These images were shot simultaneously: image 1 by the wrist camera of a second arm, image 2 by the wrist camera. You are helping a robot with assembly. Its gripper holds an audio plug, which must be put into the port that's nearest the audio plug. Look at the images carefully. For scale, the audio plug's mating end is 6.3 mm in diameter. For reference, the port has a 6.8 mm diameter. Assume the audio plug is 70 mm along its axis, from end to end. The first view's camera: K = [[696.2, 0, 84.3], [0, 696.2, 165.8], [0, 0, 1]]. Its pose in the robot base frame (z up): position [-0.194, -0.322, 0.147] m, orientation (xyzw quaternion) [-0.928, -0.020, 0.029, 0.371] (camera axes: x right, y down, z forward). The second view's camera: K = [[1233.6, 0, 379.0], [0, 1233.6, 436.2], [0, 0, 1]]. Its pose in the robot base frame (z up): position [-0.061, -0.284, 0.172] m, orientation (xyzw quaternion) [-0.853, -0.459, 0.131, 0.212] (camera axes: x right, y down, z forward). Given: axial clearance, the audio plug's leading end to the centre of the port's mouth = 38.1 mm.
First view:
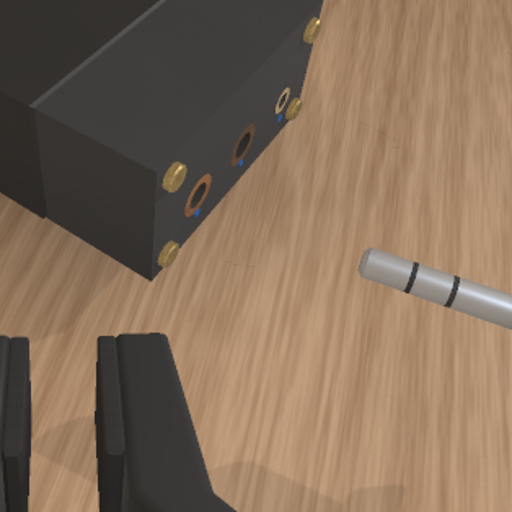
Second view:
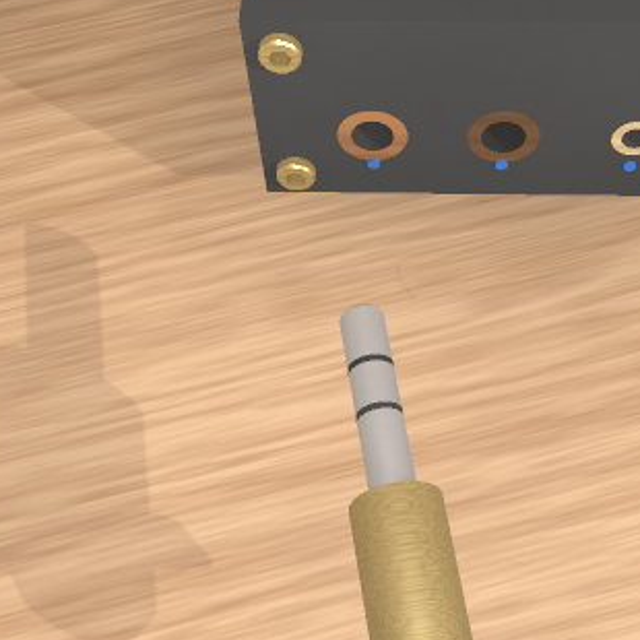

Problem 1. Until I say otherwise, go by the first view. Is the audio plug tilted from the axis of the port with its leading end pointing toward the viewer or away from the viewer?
toward
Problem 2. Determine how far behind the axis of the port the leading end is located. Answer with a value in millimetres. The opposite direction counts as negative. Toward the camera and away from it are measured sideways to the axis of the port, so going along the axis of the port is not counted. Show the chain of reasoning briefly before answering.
The first view: leading end at (361, 260), port at (198, 195)
The second view: leading end at (360, 313), port at (372, 136)
Let g be the gap along the axis, d the offset away from the first view's camera, and s the offset downward in the first view
s ≈ -3.8 mm
In the first view it looks 34.9 mm out along the axis: 0.95 g + 0.3 d = 34.9
In the second view it looks -0.3 mm across the axis (right is positive): 0.68 d - 0.73 s = -0.3
Solving: g = 38.2 mm, d = -4.5 mm
Final answer: -4.5
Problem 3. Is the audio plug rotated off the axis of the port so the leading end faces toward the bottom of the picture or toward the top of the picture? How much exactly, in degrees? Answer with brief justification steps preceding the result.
Leading end at (361, 260)
20 mm back along its center line: (467, 297)
If it were straight, that would be at (462, 312)
The difference has a component of 16.1 px toward the top of the picture
At about 5.25 px/mm, that's 16.1 / 5.25 = 3.1 mm
Its tail end leans asin(3.1 / 20) = 9° that way, so its leading end points toward the bottom of the picture
Final answer: down, 9°
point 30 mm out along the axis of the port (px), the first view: (318, 258)
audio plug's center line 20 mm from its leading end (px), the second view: (383, 436)
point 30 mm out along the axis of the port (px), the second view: (364, 290)
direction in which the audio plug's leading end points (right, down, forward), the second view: [-0.16, -0.86, 0.48]
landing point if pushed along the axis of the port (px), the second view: (371, 109)
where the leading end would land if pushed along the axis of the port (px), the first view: (200, 178)
